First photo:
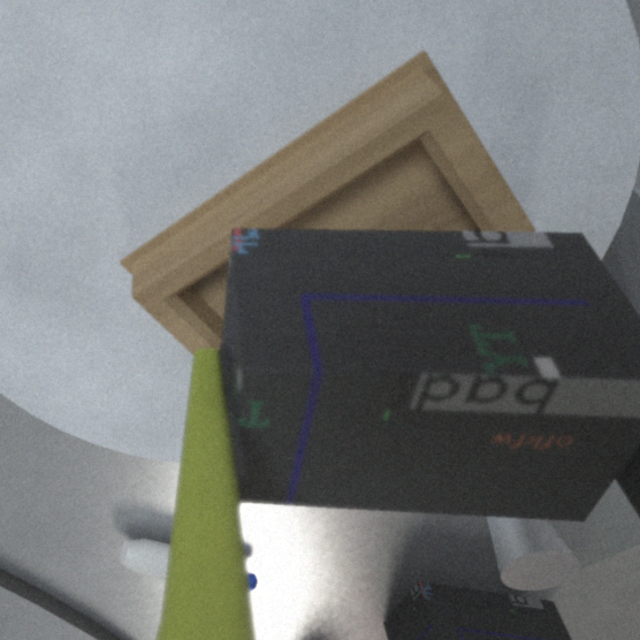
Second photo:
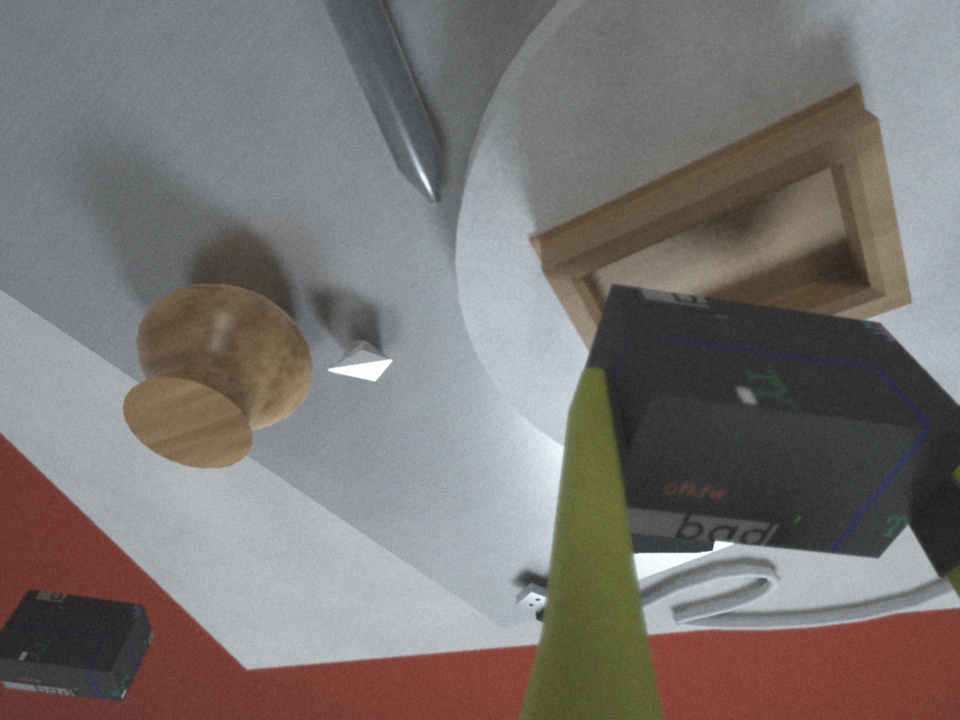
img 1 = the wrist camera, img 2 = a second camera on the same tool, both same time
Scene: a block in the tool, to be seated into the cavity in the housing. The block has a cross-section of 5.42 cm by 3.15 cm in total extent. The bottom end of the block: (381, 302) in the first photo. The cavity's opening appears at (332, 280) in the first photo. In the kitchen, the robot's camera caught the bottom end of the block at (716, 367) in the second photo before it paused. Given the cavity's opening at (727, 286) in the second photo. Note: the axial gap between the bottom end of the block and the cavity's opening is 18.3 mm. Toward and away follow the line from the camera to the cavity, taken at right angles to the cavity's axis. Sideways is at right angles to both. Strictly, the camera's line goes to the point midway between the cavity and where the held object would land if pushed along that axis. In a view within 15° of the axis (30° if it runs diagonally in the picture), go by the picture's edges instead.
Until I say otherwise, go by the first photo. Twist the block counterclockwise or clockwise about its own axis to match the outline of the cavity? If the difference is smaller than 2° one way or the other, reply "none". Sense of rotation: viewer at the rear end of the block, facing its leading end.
Counterclockwise

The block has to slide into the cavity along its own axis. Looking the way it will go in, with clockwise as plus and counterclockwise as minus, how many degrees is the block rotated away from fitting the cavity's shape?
+39.1°

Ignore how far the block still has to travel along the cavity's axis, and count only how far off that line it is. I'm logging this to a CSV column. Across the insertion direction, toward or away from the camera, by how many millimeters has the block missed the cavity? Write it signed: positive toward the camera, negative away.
6.5

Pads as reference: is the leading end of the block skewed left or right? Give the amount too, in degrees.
Right, 2.9°

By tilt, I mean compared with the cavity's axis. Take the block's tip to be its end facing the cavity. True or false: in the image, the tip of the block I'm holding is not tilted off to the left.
True

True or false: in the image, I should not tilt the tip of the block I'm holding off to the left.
False

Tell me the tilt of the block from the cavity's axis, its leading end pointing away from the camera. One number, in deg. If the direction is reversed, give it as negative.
-1.5

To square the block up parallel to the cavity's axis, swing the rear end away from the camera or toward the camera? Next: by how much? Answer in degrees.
Toward, 1.5°
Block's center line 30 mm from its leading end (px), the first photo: (422, 437)
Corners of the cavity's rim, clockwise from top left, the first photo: (176, 300), (423, 144), (500, 259), (262, 385)
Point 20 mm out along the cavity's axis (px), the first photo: (355, 346)
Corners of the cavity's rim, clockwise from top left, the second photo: (581, 281), (846, 166), (874, 292), (635, 380)
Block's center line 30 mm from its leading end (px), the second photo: (772, 474)
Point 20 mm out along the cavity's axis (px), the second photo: (753, 341)
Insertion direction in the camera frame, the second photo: [0.05, -0.62, 0.78]
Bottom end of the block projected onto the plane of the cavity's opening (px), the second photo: (697, 316)
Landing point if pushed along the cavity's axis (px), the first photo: (356, 244)

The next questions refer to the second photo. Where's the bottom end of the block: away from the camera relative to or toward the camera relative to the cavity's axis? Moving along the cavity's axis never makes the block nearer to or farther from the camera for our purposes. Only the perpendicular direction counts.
Away

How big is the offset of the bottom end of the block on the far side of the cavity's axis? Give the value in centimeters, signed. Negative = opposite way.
0.46
